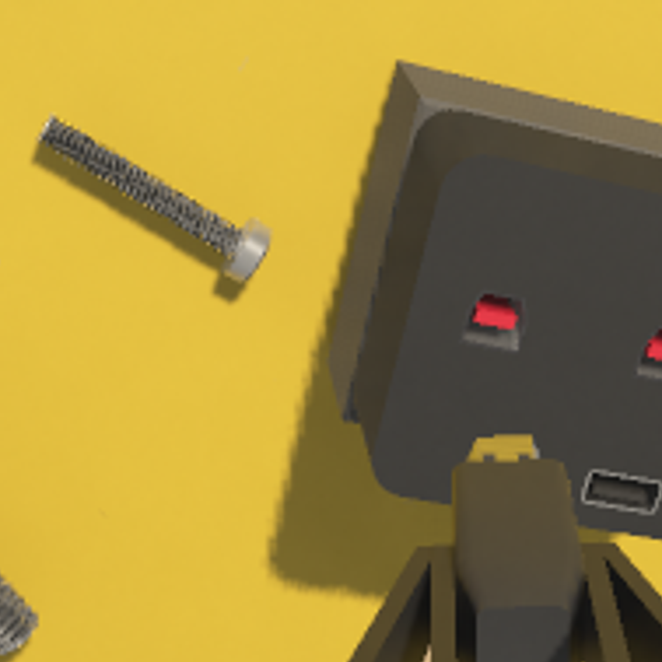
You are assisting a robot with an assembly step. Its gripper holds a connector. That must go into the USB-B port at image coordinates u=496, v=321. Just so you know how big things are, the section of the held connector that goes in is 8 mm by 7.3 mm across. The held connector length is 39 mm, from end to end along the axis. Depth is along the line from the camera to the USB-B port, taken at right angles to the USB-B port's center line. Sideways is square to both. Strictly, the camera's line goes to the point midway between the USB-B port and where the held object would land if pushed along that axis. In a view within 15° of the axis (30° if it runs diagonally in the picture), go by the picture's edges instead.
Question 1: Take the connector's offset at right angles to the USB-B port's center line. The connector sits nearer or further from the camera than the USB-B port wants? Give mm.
Nearer, 20.7 mm.
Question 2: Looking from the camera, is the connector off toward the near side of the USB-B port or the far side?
Near side
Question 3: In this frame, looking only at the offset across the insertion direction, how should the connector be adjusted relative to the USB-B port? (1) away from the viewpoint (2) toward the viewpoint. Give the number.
1
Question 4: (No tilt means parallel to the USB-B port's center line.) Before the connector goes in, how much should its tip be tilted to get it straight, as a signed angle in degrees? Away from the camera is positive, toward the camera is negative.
-6°
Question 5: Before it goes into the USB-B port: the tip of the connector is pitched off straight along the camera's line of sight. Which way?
Away from the lens
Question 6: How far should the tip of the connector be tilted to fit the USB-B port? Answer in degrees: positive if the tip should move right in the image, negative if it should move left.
-7°
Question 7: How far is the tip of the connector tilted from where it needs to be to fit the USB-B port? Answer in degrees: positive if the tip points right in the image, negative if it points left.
+7°
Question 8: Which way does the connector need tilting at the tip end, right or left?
Left
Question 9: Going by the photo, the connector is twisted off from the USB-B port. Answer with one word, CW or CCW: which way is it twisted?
CCW
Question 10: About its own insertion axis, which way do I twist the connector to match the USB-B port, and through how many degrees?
Clockwise, through 15 degrees.
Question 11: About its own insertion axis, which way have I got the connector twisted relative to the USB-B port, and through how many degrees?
Counterclockwise, through 15 degrees.
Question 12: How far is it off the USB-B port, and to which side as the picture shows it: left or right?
7.1 mm to the left
